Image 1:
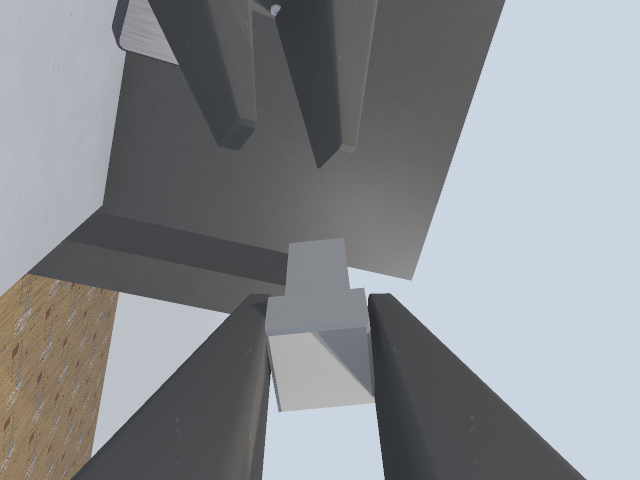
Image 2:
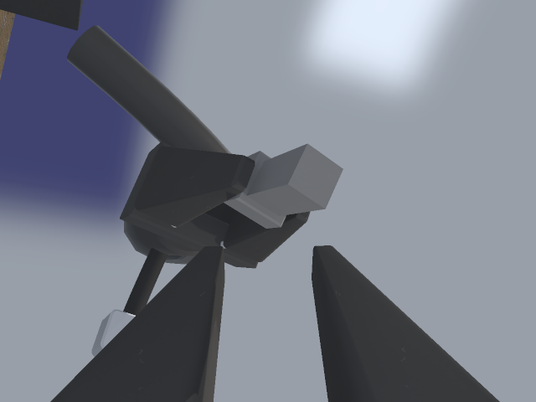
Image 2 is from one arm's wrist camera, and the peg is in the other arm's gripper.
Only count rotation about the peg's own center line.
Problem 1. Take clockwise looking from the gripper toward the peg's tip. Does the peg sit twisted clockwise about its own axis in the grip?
no
